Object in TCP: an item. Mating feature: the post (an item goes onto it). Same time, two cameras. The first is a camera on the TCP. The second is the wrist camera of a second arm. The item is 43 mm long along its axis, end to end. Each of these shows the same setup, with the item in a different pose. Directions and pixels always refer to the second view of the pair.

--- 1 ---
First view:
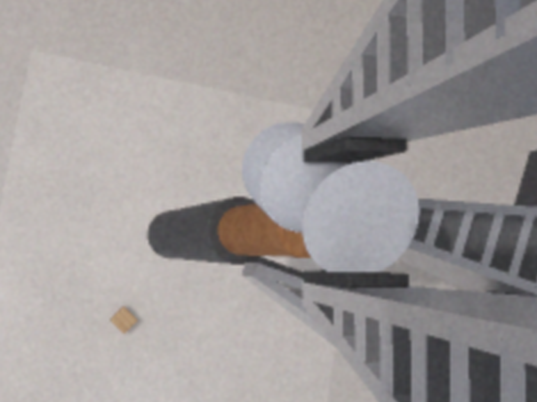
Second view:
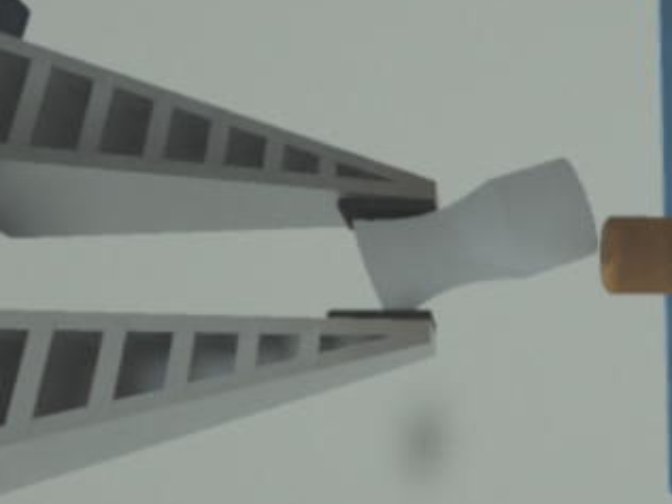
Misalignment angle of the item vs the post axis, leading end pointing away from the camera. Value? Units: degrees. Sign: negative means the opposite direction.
4.5

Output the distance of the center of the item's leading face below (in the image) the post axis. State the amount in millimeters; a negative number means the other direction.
-10

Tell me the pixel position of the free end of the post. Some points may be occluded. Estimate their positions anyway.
(605, 254)

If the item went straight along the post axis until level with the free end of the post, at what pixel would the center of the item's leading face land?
(595, 207)

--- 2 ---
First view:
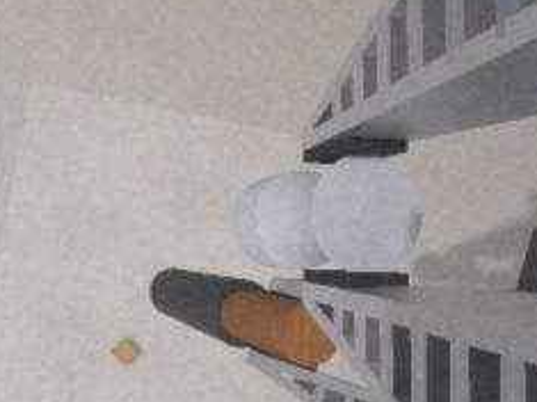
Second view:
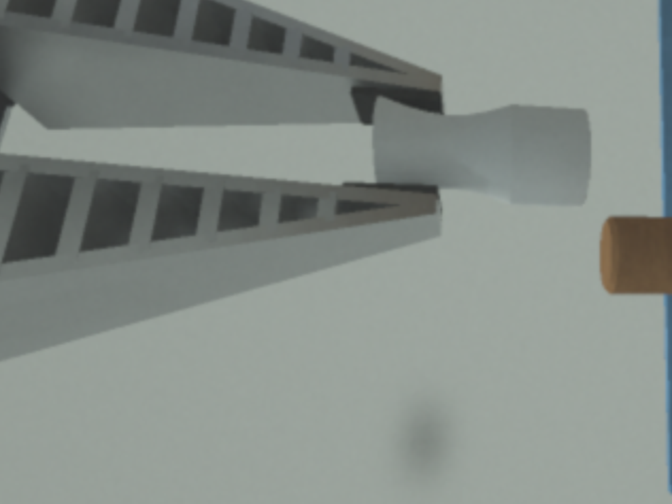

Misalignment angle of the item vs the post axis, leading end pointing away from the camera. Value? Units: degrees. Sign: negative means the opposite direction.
0.0

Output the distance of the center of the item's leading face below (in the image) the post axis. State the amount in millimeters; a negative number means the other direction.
-20

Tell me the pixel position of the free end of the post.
(605, 254)

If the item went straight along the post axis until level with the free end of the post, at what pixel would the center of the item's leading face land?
(590, 159)

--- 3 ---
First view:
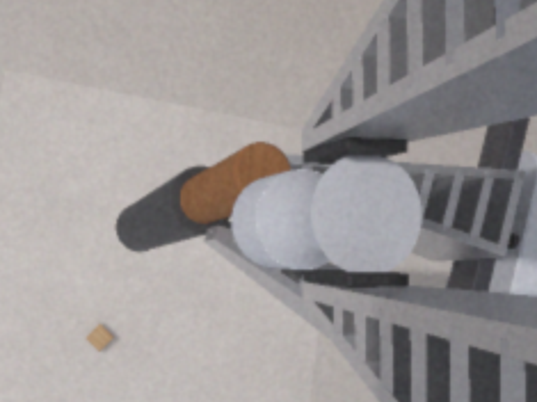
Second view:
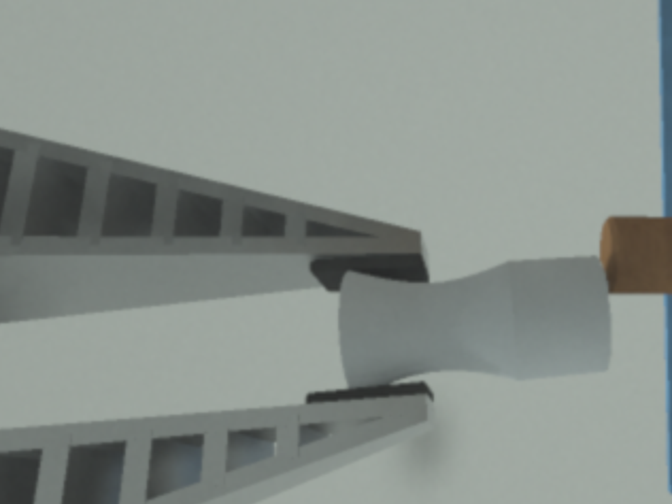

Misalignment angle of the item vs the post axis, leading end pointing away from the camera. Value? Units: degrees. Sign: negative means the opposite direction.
0.0

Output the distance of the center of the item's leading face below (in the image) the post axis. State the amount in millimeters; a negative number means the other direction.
11

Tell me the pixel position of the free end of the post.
(605, 254)

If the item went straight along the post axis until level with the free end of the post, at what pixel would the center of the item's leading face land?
(610, 313)
